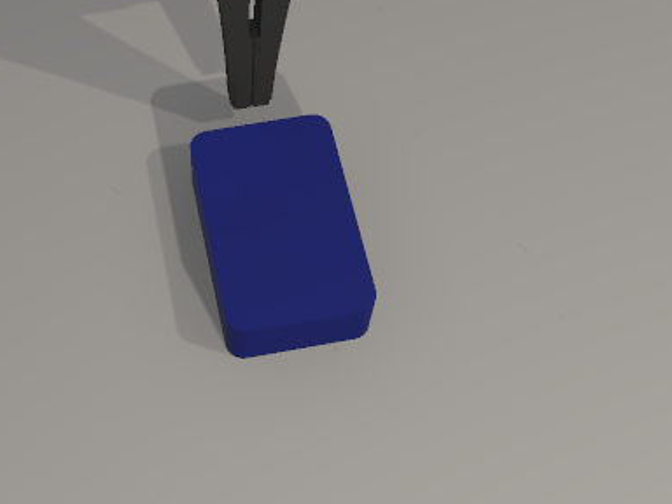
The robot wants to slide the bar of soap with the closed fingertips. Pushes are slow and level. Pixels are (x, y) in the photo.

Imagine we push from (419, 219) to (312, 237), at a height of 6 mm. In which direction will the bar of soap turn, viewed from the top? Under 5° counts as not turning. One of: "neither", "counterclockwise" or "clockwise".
neither
